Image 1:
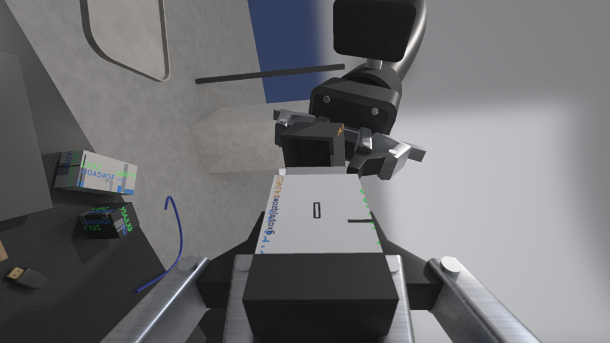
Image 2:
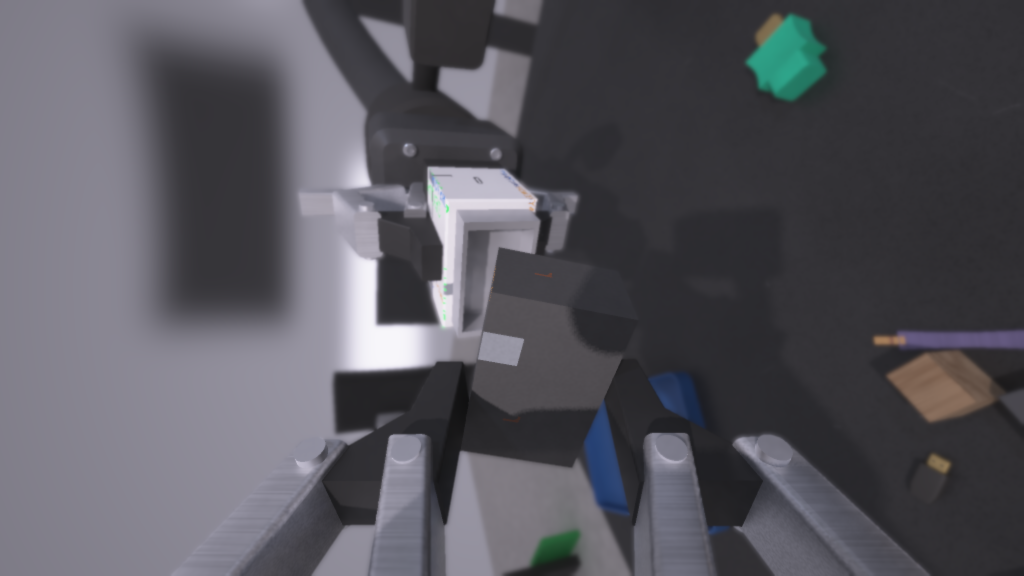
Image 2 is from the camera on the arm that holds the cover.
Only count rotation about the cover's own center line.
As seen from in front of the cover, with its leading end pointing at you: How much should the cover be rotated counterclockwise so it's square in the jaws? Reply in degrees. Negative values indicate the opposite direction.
-14

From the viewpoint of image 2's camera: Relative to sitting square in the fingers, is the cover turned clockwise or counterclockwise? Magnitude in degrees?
14° clockwise
